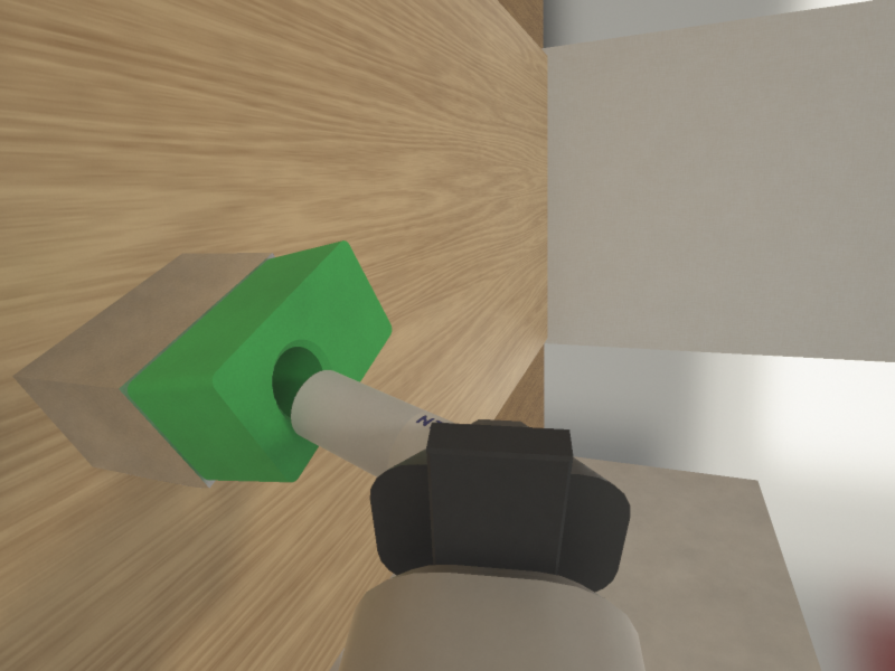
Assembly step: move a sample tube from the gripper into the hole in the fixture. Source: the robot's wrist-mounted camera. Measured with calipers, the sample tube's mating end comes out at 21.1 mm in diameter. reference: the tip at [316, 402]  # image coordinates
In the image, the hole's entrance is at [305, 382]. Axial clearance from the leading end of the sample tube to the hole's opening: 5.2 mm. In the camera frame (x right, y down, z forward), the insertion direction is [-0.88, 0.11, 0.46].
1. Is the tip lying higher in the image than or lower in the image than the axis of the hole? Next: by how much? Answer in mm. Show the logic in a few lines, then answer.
Tip at [316, 402], hole at [305, 382]
Gap along the axis ≈ 5.2 mm
Pushed straight in, it lands at [303, 403]
Its miss has a component of 21.0 px down in the image
Scale that way ≈ 3.31 px/mm
Offset = 21.0 / 3.31 = 6.3 mm
Final answer: 6.3 mm lower
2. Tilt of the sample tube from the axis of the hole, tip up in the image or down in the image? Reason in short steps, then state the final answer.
Tip at [316, 402]
30 mm back along its center line: [394, 440]
If it were straight, that would be at [401, 397]
The difference has a component of 42.6 px down in the image
At about 3.74 px/mm, that's 42.6 / 3.74 = 11.4 mm
Its rear end leans asin(11.4 / 30) = 22° that way, so its tip points up in the image
Final answer: up
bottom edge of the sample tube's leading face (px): [309, 432]
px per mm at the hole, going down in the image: 3.3
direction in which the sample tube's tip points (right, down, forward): [-0.82, -0.27, 0.50]
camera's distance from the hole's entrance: 16.6 cm
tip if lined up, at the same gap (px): [318, 381]
